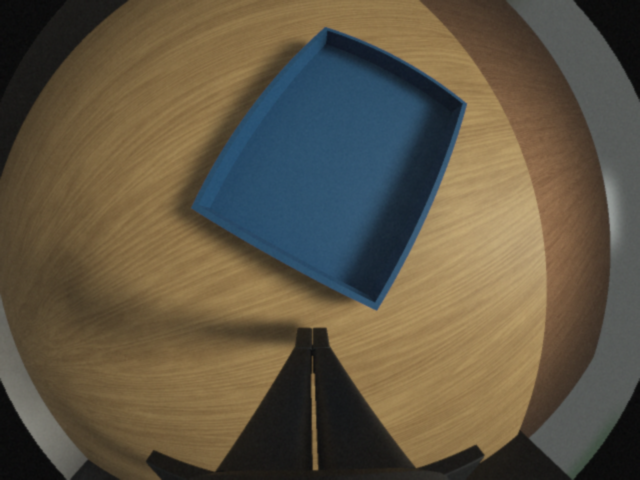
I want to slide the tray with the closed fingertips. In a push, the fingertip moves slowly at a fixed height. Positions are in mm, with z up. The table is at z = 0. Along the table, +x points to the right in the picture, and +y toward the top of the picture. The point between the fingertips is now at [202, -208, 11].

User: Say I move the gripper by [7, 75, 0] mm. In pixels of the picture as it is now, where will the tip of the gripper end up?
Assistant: [322, 222]

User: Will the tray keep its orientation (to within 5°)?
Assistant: Yes.

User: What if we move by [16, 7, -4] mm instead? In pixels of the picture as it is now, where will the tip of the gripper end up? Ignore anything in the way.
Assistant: [337, 326]
